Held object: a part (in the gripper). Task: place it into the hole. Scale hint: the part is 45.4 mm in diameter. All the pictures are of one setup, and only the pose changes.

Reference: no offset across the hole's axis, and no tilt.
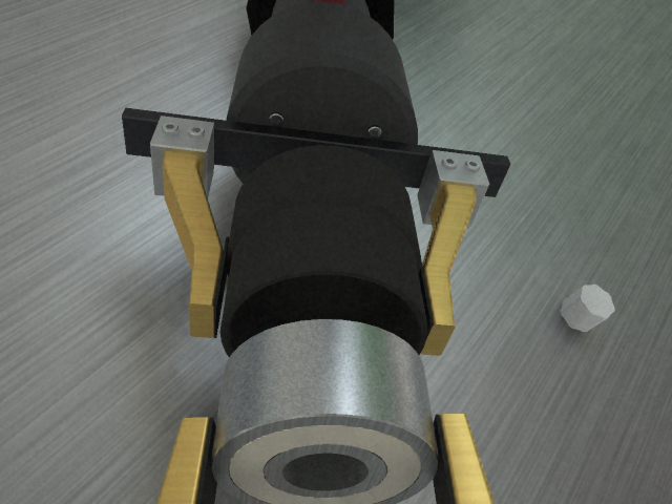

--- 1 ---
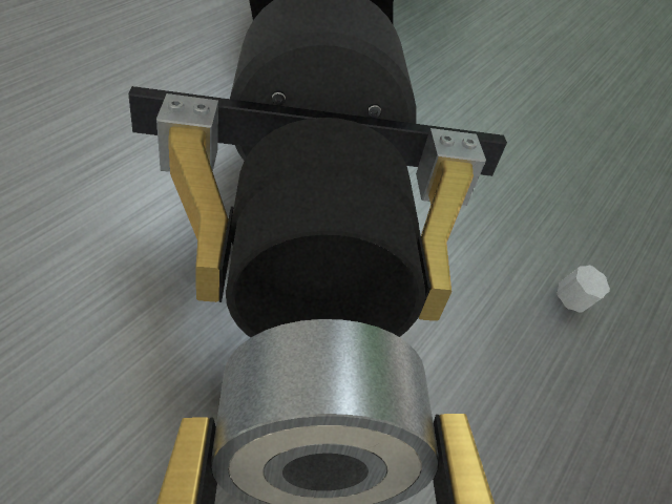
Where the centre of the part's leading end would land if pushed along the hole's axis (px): (324, 310)
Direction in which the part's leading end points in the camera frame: [-0.02, -0.70, 0.72]

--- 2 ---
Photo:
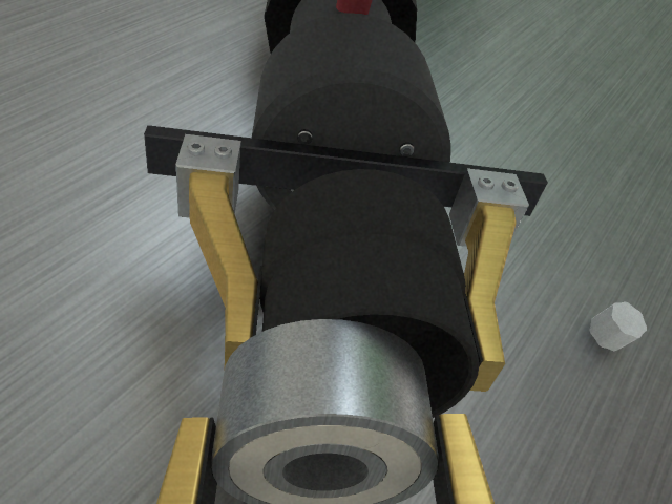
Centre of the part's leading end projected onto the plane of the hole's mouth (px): (324, 381)
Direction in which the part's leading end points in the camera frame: [-0.02, -0.70, 0.72]

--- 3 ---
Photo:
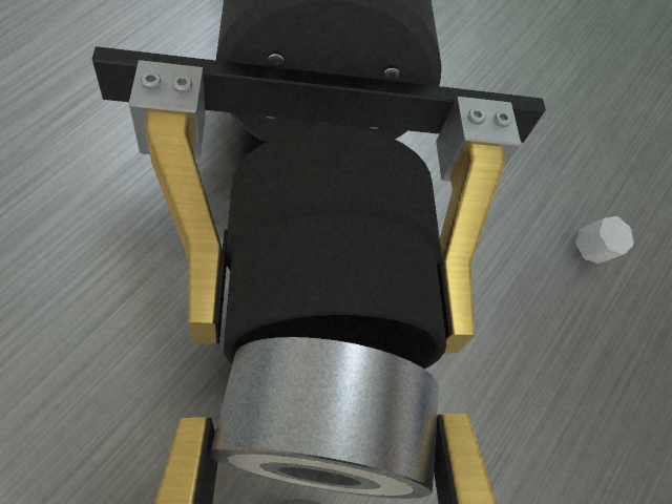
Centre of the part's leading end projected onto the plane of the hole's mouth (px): (335, 355)
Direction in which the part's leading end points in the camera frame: [0.15, -0.86, 0.49]

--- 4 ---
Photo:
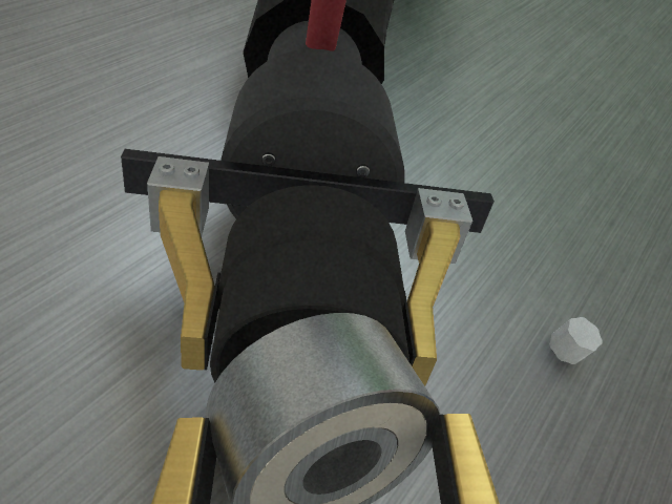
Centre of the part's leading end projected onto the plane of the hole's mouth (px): (306, 351)
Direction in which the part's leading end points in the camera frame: [-0.39, -0.59, 0.70]

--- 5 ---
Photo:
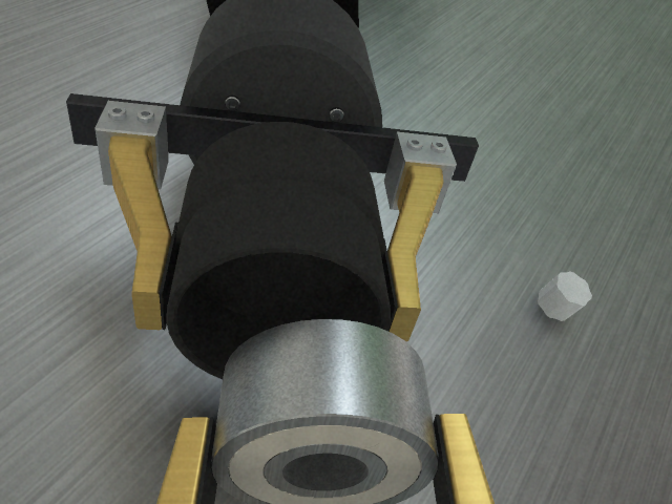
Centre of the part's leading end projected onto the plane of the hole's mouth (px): (323, 352)
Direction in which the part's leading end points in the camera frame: [-0.02, -0.70, 0.72]
